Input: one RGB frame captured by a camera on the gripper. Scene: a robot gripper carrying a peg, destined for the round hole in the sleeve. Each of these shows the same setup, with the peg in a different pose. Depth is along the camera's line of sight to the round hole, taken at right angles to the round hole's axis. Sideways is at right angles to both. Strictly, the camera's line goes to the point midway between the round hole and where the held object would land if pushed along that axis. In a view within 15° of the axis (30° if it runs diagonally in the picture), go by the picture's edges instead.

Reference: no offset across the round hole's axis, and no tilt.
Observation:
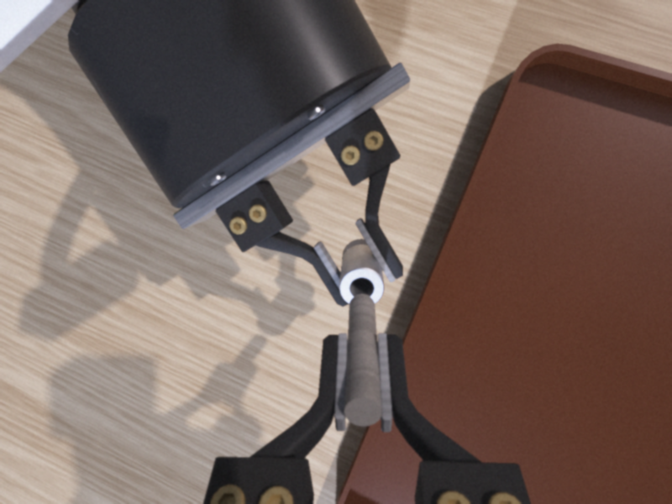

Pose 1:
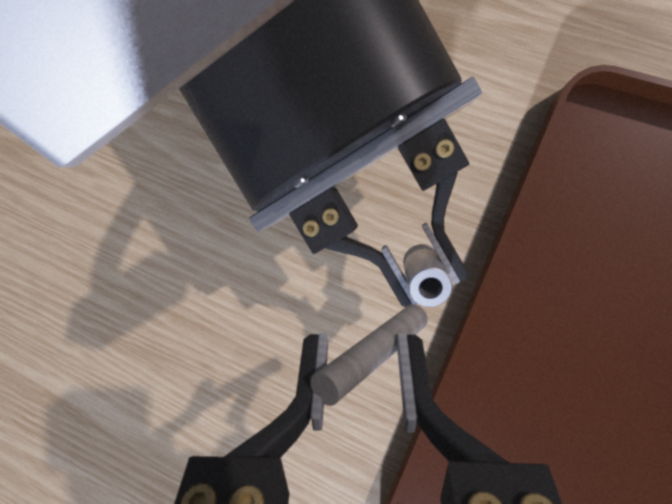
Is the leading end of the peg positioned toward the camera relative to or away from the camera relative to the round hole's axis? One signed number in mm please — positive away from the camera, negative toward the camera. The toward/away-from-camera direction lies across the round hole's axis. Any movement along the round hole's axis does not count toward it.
-2.6
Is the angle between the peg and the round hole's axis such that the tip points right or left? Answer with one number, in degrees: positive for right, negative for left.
31
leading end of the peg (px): (415, 316)
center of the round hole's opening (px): (430, 288)
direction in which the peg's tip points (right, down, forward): [0.61, -0.25, 0.75]

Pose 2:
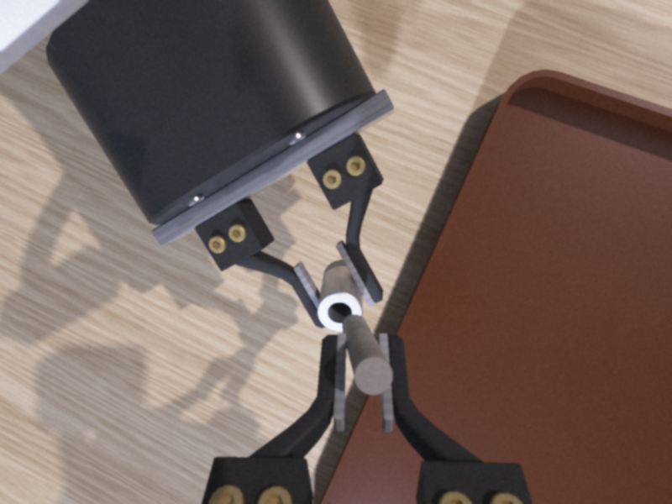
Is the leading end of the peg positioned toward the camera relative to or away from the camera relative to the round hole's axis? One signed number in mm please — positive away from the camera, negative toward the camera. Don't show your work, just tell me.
-0.2
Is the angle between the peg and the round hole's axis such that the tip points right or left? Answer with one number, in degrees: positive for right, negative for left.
-5
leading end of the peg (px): (354, 326)
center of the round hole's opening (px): (339, 312)
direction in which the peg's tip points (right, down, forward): [-0.04, -0.06, 1.00]

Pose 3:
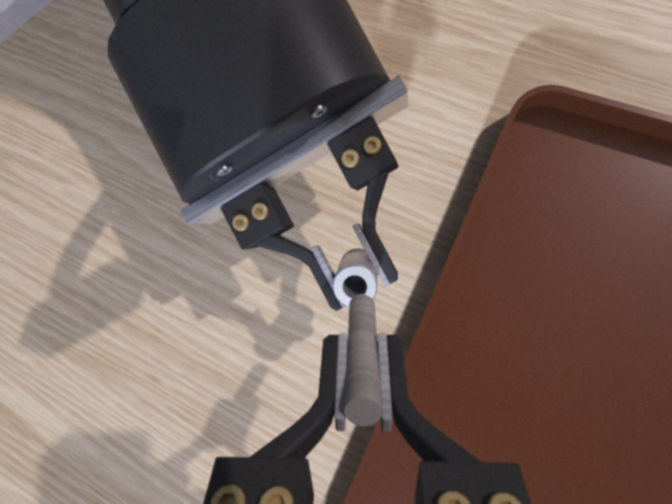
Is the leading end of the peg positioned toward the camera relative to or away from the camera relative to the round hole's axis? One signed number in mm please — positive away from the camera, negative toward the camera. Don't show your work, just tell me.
1.5
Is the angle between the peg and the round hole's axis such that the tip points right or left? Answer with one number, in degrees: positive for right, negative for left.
-4
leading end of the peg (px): (361, 305)
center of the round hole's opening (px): (354, 287)
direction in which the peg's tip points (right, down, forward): [0.06, -0.40, 0.91]

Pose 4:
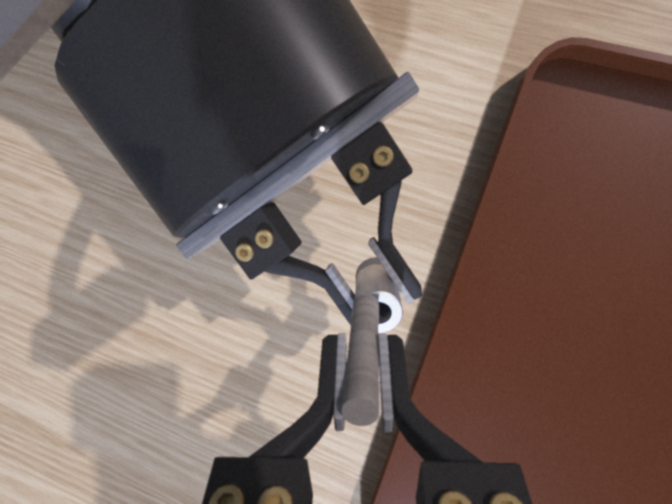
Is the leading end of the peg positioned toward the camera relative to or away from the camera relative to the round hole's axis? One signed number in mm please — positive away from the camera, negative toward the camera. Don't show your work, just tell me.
-3.1
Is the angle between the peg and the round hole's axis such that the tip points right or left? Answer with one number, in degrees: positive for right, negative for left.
2
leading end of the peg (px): (365, 305)
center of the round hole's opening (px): (378, 313)
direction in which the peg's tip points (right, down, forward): [0.10, -0.41, 0.91]

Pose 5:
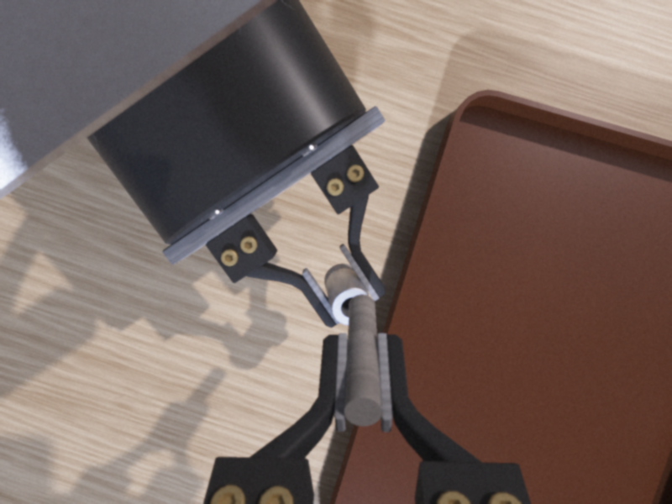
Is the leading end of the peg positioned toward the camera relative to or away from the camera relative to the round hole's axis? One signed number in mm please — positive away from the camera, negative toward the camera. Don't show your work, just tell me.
-9.3
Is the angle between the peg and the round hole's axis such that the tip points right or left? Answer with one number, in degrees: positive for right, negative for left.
11
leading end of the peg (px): (361, 305)
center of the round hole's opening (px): (352, 307)
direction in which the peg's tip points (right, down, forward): [0.06, -0.40, 0.91]
